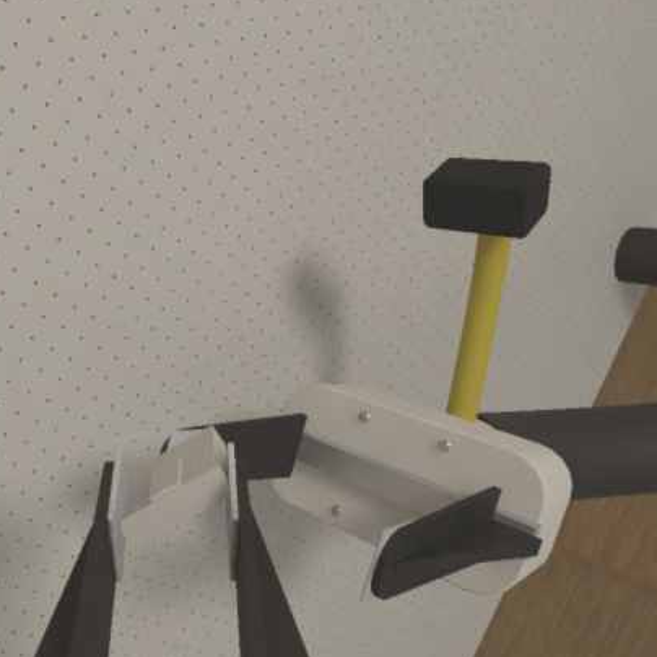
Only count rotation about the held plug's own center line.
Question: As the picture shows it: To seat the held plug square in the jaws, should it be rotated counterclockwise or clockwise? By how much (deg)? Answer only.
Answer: clockwise, 31.5°
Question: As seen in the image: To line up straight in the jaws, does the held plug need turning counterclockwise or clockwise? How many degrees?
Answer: clockwise, 31.5°
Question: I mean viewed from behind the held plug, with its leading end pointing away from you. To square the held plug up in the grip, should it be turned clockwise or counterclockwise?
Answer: clockwise
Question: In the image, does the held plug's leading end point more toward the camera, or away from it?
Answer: away
